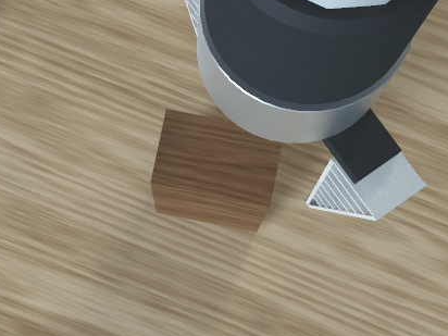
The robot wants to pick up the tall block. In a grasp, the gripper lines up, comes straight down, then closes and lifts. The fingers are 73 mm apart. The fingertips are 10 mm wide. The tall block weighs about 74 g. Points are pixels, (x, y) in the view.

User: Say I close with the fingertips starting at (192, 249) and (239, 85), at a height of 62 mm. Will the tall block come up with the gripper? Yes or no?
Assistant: Yes
